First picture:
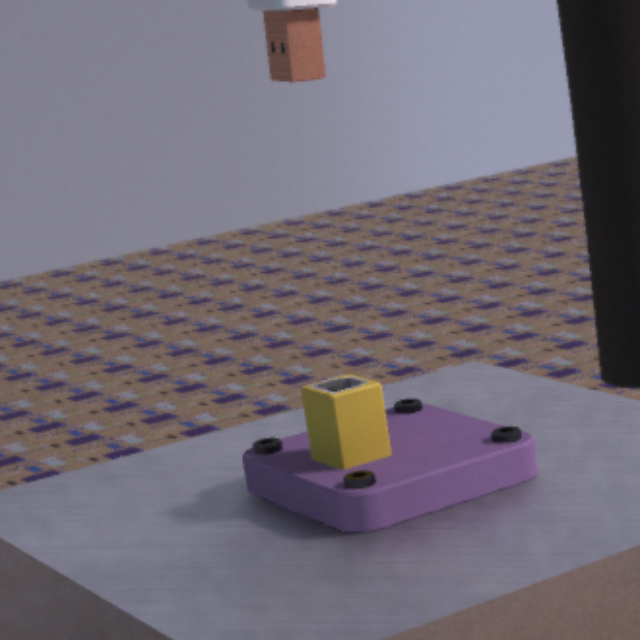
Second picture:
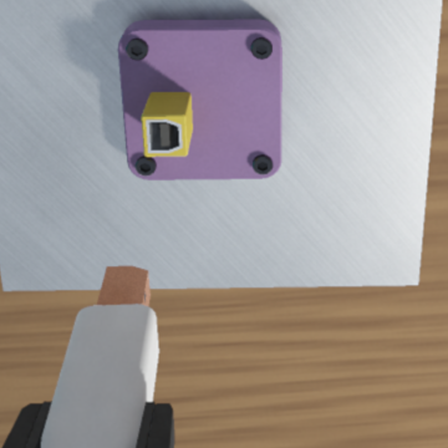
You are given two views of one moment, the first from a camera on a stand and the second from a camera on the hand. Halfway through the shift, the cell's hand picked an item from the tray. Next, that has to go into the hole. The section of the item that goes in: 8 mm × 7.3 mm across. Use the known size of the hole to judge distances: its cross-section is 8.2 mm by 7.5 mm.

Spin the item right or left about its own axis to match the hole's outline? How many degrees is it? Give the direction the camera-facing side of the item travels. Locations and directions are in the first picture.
0°
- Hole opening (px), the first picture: (340, 384)
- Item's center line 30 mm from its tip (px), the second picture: (98, 431)
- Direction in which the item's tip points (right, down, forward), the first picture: [0.05, 0.93, 0.37]
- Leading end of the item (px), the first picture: (299, 79)
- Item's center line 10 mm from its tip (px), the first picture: (293, 20)
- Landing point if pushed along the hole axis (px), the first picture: (345, 383)
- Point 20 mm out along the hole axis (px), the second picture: (152, 177)

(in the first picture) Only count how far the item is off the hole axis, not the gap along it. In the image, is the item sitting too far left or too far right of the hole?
Right
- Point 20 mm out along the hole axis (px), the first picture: (324, 279)
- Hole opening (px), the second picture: (164, 136)
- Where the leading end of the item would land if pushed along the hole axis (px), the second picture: (168, 137)

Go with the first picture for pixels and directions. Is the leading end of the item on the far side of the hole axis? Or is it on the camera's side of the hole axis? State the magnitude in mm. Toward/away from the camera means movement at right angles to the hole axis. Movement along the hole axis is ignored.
0 mm
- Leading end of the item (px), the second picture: (129, 282)

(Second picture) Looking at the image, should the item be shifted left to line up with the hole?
Yes

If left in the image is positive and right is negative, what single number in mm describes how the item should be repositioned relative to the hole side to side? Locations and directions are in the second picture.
+1 mm
